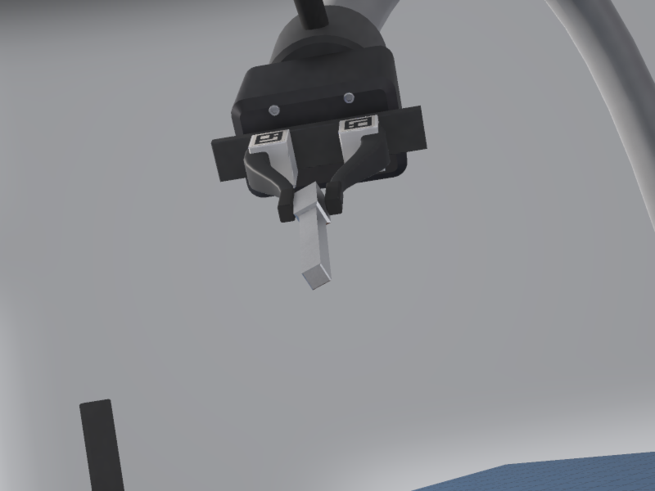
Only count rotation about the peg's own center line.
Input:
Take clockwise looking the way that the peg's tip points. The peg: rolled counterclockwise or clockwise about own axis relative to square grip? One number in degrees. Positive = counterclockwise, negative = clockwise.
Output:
-19.5
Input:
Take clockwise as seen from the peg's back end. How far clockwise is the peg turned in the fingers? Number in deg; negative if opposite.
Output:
+19.5
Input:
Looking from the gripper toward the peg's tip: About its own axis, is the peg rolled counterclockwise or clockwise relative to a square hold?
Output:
Clockwise
